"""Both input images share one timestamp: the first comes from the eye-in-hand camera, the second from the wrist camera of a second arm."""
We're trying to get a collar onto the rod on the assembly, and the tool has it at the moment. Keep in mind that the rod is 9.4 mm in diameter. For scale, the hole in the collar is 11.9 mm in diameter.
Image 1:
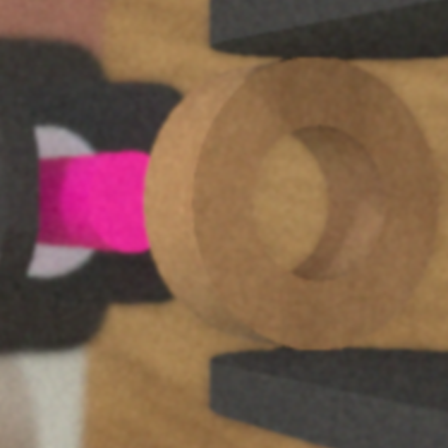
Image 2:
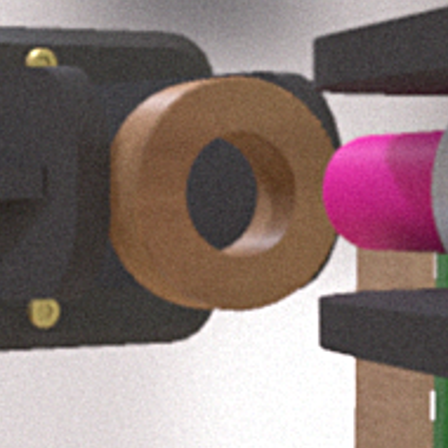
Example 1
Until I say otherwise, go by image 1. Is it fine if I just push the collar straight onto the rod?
Yes. It's lined up and straight, so slide it straight on.
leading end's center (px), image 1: (264, 202)
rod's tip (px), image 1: (132, 201)
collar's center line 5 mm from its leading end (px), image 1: (299, 202)
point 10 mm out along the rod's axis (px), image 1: (185, 202)
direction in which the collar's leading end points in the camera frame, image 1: [-0.38, 0.04, 0.93]
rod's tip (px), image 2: (373, 192)
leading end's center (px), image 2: (241, 193)
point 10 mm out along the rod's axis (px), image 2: (310, 193)
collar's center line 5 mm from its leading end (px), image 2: (217, 194)
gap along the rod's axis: 22.8 mm
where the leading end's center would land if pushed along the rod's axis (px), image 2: (373, 192)
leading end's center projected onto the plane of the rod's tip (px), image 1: (132, 201)
